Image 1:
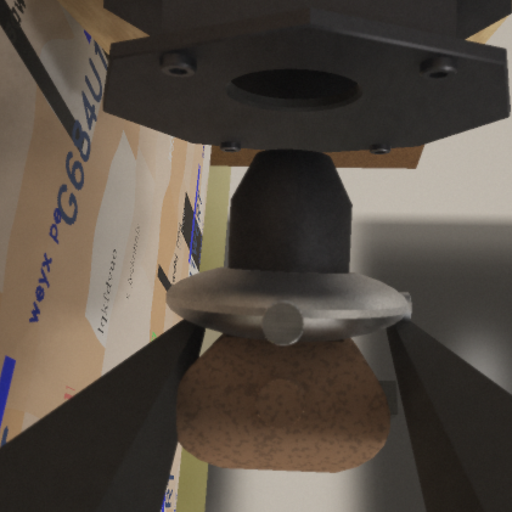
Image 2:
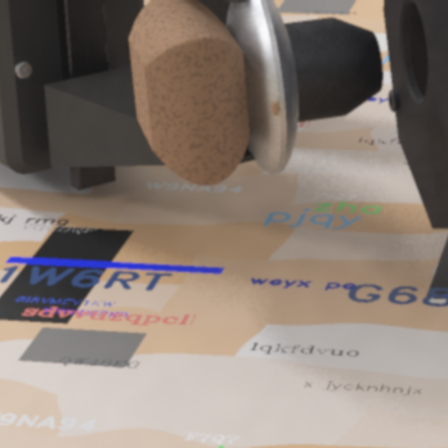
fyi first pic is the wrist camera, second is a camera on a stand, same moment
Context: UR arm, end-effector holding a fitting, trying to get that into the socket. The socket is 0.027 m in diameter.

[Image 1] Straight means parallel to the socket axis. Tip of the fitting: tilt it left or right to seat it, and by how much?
Left by 1.7°
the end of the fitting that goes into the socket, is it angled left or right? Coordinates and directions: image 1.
right
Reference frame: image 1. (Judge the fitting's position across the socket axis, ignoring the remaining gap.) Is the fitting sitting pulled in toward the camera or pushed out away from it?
Pushed out away from the camera, 5.4 mm.
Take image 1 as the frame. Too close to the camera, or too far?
Too far.
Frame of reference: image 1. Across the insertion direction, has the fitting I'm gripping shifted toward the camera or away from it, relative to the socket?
It has shifted away from the camera.
